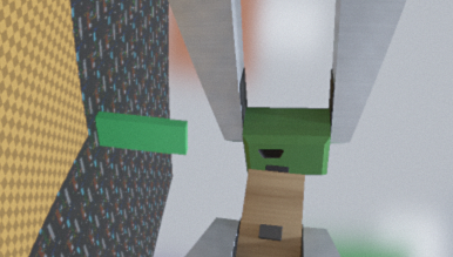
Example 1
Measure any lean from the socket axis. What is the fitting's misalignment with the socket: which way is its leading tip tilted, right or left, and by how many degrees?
Right, 2 degrees

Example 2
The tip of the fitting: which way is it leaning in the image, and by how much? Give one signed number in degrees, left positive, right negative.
-2°

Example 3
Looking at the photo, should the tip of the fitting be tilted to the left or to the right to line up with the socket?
To the left.

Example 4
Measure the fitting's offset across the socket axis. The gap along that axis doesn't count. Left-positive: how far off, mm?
-2.4 mm

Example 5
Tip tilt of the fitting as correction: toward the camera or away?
As correction, the tip should be tilted 8° away from the camera.

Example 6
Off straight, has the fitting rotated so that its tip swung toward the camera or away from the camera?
Toward the camera

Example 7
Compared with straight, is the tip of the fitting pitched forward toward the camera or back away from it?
The tip is pitched forward toward the camera.
